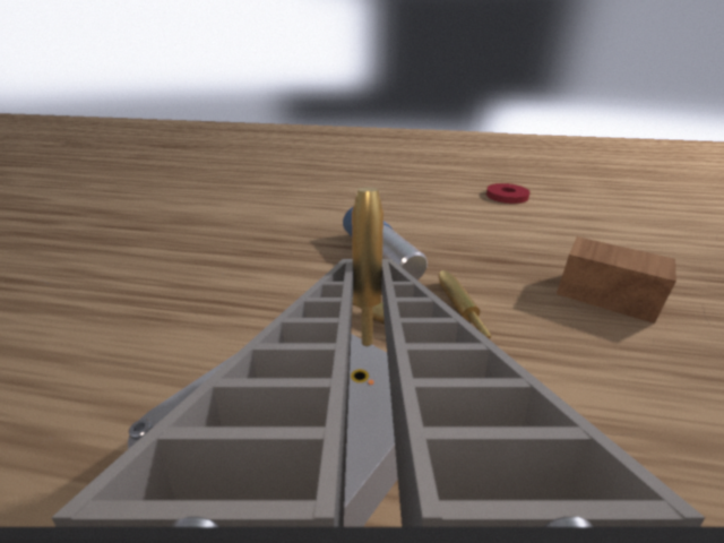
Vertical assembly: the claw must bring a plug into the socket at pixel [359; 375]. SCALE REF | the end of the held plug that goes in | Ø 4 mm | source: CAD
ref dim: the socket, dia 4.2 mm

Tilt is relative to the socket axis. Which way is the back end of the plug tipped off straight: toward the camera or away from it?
The back end is tipped away from the camera.

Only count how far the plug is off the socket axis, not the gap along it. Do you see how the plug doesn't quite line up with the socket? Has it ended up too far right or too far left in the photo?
It's ended up too far right.

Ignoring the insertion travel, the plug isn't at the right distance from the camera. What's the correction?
Bring it closer to the camera.
